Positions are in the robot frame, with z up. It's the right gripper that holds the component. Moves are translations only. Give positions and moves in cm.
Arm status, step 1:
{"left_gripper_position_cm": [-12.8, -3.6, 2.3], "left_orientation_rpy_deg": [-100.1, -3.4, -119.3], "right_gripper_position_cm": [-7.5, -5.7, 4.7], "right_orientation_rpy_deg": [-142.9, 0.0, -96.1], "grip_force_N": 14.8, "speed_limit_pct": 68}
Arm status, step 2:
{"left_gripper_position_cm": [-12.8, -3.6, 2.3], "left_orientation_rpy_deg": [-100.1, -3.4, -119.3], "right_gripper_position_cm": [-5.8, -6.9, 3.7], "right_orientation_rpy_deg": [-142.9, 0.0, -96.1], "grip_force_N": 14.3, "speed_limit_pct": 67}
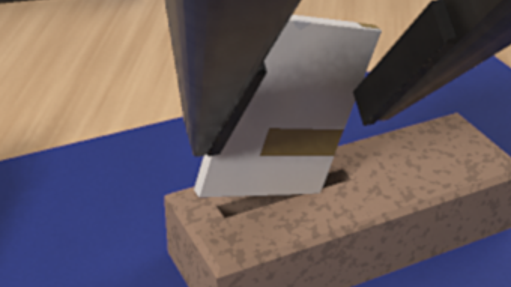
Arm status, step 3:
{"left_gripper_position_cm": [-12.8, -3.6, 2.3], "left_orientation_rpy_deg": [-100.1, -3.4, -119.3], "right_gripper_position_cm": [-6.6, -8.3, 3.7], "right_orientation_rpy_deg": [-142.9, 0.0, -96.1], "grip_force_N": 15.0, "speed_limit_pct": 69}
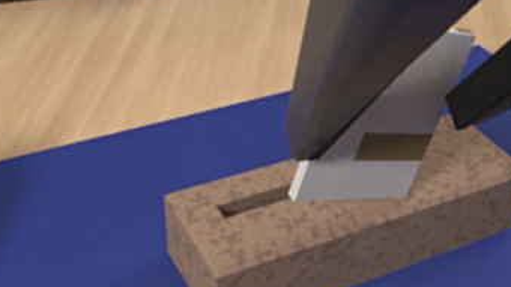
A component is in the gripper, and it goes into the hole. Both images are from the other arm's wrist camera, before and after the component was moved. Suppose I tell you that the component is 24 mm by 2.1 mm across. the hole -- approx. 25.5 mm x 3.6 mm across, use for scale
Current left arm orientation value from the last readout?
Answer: [-100.1, -3.4, -119.3]
